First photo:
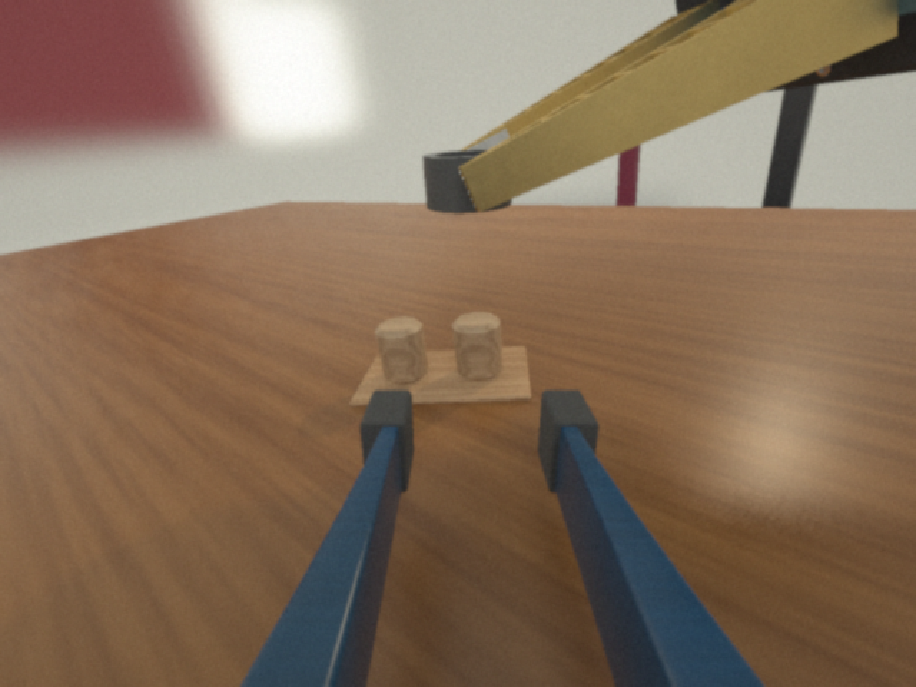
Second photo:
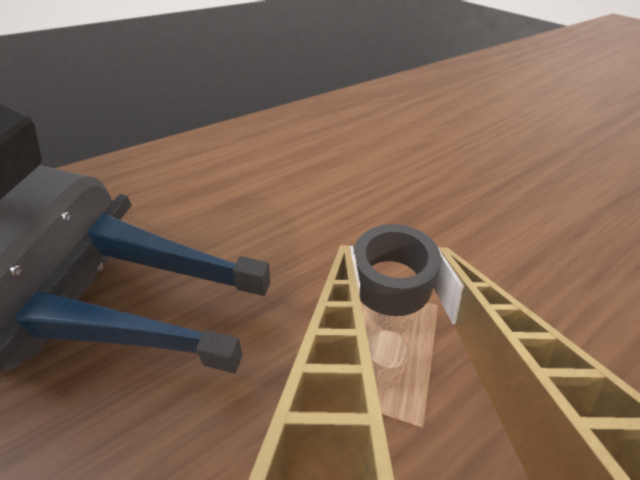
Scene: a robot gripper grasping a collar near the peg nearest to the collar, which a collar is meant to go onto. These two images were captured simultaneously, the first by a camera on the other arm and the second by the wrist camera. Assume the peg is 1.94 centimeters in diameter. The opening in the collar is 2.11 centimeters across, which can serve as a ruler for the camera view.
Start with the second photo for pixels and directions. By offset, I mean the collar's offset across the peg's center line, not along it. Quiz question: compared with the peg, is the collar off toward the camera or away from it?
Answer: Toward it
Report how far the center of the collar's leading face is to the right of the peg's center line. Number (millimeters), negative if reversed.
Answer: -5.1
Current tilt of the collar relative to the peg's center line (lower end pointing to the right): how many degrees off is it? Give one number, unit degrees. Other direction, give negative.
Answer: 2
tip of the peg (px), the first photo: [475, 319]
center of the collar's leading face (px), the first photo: [469, 204]
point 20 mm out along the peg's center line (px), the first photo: [471, 270]
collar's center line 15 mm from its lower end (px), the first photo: [467, 157]
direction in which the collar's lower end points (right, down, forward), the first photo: [0.05, 0.88, 0.47]
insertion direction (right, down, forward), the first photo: [0.10, 0.90, 0.43]
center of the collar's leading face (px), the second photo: [391, 282]
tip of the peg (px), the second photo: [388, 346]
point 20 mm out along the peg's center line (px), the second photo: [395, 320]
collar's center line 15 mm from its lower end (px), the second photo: [396, 256]
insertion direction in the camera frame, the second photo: [-0.02, 0.72, 0.69]
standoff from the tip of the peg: 44.5 mm
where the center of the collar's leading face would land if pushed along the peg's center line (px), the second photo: [377, 346]
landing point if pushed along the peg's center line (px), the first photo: [479, 323]
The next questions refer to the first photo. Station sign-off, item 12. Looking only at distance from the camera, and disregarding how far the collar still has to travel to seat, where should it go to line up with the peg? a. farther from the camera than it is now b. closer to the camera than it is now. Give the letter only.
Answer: a
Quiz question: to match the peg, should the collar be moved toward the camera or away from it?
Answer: Away from it
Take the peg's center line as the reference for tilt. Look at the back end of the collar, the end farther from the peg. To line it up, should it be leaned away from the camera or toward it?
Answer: Away
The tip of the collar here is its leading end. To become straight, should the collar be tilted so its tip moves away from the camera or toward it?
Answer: It should be tilted so its tip moves toward the camera.
